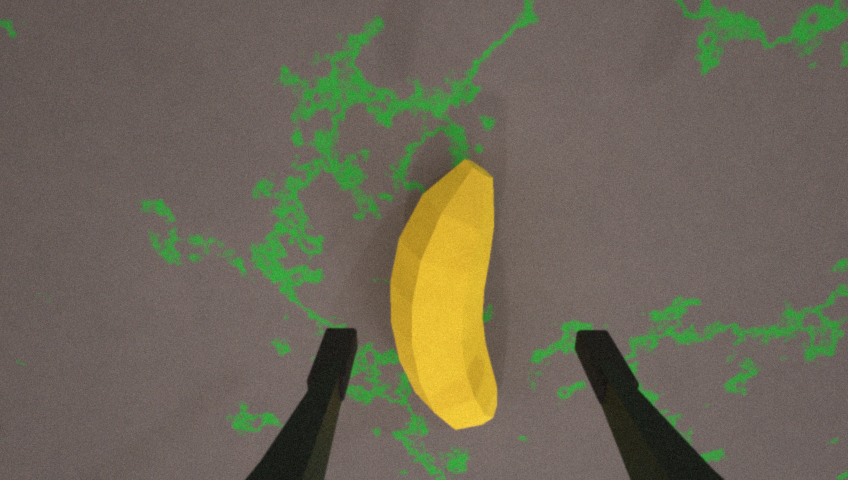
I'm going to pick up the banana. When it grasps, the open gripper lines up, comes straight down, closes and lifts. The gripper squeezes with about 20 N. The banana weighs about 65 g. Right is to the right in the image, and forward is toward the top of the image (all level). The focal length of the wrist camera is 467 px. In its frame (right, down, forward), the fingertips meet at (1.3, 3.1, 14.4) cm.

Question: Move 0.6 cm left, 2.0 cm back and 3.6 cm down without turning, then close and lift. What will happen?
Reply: It's held firmly, and lifts cleanly.
